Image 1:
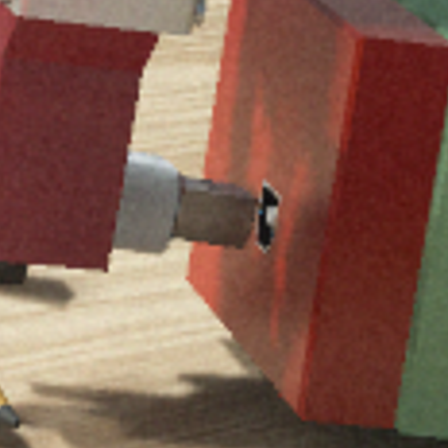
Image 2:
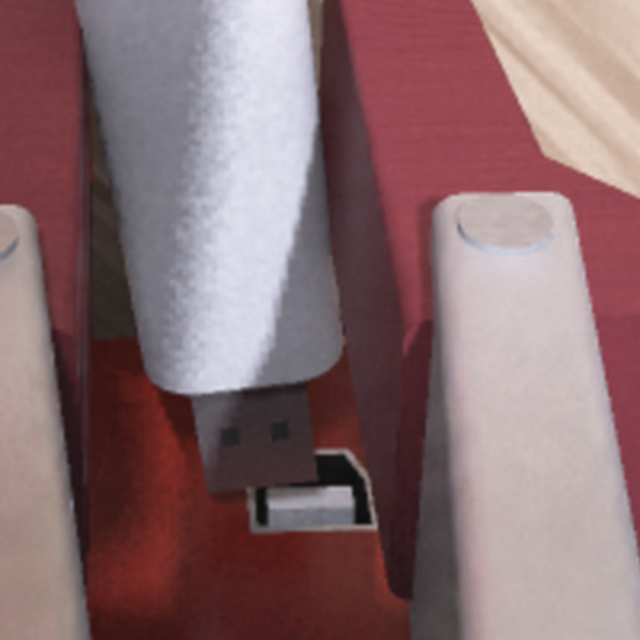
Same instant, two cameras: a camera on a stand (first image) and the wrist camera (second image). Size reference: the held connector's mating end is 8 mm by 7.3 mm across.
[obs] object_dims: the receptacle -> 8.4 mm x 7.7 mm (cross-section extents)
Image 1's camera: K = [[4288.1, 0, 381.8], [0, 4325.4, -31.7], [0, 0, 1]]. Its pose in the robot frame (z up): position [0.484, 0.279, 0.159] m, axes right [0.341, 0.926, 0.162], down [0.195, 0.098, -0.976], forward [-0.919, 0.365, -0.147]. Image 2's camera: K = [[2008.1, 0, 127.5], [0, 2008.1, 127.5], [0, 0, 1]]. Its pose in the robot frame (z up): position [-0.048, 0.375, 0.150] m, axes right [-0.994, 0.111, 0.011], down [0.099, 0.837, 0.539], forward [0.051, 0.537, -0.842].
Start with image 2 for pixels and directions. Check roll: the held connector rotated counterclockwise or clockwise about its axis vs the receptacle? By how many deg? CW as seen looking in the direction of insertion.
0°
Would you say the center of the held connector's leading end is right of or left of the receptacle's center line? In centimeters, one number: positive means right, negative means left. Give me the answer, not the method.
-0.4
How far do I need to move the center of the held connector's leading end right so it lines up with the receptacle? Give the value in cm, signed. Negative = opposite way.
+0.4
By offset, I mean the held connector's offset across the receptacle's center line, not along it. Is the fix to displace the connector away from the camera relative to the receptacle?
Yes
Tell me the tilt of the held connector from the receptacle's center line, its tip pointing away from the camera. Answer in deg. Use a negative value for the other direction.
+5
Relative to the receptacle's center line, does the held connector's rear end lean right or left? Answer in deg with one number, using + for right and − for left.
-7
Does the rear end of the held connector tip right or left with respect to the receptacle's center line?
Left
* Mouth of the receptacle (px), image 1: x=267, y=218
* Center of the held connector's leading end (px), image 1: x=243, y=218
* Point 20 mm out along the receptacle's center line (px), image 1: x=124, y=203
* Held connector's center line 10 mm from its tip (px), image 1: x=175, y=207
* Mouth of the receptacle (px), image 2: x=310, y=489
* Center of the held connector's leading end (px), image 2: x=259, y=452
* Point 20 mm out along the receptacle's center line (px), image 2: x=318, y=275
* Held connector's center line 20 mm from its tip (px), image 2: x=229, y=246
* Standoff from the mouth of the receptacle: 0.4 cm
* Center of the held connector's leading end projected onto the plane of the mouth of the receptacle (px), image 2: x=258, y=496
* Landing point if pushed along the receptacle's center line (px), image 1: x=274, y=221
